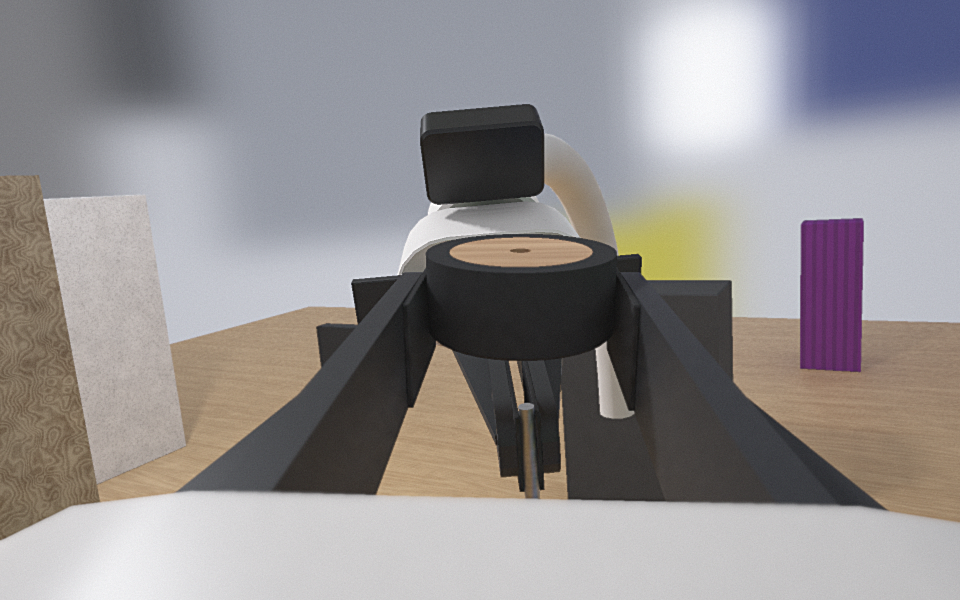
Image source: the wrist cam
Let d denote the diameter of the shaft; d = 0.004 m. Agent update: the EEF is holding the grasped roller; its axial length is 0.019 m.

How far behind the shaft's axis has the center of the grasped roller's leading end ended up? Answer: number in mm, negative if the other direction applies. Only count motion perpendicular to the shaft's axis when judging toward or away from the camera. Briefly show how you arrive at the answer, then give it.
Leading end at (520, 328), shaft at (526, 406)
Gap along the axis ≈ 20.7 mm
Pushed straight on, it lands at (526, 408)
Its miss has a component of 1.9 px toward the viewer
Scale that way ≈ 1.77 px/mm
Offset = 1.9 / 1.77 = 1.1 mm
=> -1.1
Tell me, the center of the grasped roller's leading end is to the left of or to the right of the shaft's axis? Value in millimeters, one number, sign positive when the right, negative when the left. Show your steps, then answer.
Leading end at (520, 328), shaft at (526, 406)
Gap along the axis ≈ 20.7 mm
Pushed straight on, it lands at (526, 408)
Its miss has a component of 0.2 px to the left
Scale that way ≈ 4.05 px/mm
Offset = 0.2 / 4.05 = 0.0 mm
=> 0.0
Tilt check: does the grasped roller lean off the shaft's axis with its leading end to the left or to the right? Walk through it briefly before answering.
Leading end at (520, 328)
10 mm back along its center line: (520, 288)
If it were straight, that would be at (517, 288)
The difference has a component of 3.0 px to the right
At about 4.29 px/mm, that's 3.0 / 4.29 = 0.7 mm
Its tail end leans asin(0.7 / 10) = 4° that way, so its leading end points to the left
=> left
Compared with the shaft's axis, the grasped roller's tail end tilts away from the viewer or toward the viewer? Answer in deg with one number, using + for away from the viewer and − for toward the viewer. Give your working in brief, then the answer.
If it were straight, the grasped roller would be seen about 71° from end-on
It's seen about 71° from end-on
Its tail end leans 71 - 71 = 0°
=> 0
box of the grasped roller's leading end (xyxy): [429, 303, 613, 362]
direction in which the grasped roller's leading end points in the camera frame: [0.01, 0.96, 0.28]
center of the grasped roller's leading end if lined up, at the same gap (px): (520, 327)
